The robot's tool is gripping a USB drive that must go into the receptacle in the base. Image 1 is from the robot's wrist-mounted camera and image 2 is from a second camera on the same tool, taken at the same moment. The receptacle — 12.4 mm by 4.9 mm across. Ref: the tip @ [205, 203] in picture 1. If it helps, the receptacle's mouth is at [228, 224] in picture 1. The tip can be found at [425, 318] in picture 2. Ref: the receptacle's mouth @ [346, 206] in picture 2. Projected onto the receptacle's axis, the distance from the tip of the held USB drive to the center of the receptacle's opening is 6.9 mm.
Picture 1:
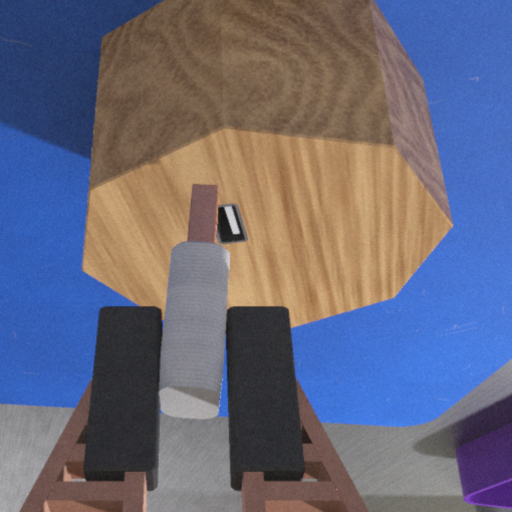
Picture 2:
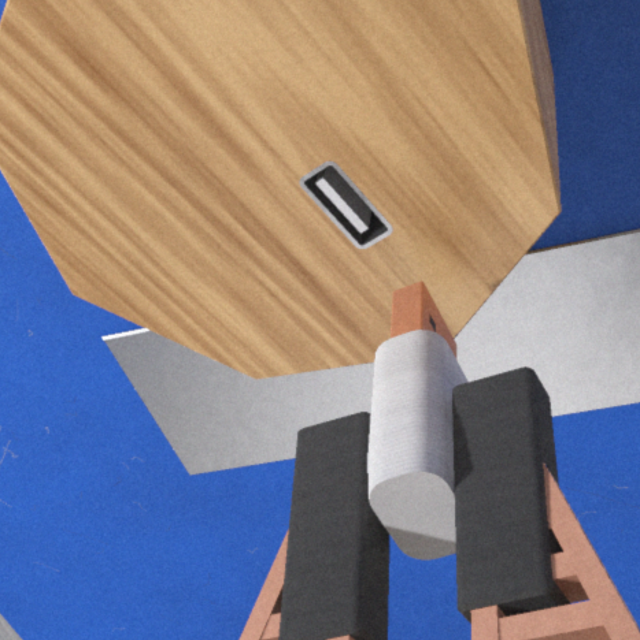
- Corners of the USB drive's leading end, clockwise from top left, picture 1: [192, 182], [218, 184], [217, 223], [192, 222]
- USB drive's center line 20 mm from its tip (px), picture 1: [197, 305]
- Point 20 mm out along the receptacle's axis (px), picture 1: [230, 314]
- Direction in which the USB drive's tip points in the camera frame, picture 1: [0.07, -0.87, 0.49]
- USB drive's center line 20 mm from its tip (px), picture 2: [424, 415]
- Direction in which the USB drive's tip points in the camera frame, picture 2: [0.01, -0.62, 0.78]
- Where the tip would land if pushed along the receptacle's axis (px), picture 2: [428, 287]
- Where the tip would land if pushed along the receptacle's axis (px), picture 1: [204, 172]
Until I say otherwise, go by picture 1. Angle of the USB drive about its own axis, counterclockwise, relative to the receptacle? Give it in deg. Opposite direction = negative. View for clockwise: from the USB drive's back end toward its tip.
-13
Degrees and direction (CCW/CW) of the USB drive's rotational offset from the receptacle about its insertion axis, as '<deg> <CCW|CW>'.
13 CW
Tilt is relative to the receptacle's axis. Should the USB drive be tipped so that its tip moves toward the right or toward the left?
Its tip should move toward the left.
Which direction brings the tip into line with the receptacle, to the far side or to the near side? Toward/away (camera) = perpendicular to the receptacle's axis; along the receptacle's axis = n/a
Far side
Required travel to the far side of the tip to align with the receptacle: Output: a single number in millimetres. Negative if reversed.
+16.7
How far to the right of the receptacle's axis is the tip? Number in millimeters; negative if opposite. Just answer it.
-4.2
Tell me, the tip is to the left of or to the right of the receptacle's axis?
Left
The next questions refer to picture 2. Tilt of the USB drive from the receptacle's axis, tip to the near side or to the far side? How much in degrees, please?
3° to the far side
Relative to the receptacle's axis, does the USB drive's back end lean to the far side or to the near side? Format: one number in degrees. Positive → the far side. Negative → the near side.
-3
